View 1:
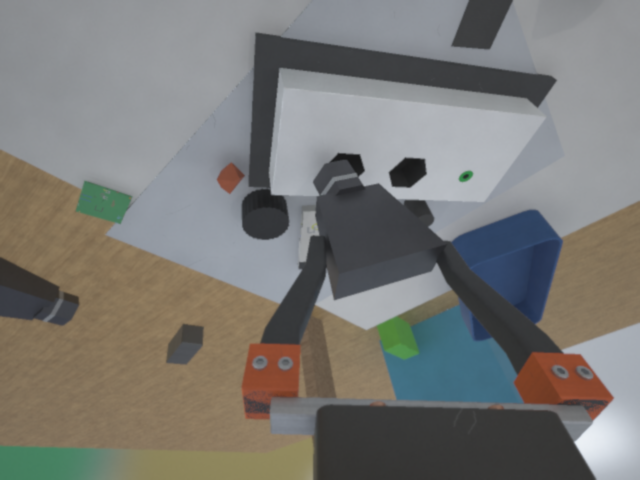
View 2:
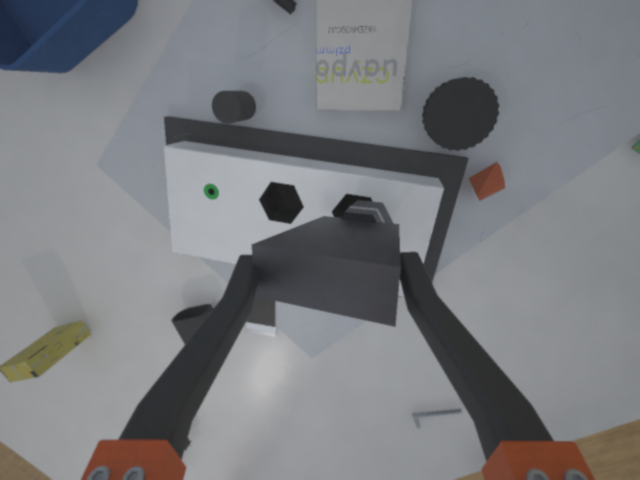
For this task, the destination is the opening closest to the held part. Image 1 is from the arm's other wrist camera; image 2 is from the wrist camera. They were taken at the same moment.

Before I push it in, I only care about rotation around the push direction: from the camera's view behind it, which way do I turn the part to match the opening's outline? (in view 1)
Clockwise

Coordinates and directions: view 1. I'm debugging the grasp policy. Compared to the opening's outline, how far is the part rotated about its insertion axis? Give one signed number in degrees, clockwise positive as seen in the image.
-8°

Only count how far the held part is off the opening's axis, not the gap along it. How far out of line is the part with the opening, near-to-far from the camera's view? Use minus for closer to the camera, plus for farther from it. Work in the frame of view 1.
-3.8 mm

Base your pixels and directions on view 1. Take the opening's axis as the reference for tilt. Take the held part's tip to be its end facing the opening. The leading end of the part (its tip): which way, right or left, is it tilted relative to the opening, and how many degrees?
Left, 10°

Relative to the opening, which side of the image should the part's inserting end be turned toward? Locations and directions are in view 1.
Right

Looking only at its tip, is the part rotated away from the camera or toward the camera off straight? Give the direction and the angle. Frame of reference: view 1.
Toward the camera, 5°

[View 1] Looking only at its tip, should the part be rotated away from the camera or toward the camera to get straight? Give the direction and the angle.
Away from the camera, 5°

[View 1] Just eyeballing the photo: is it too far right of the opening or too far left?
It's too far left.

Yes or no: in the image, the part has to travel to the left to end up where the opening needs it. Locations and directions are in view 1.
No

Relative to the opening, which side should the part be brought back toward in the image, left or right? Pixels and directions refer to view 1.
Right
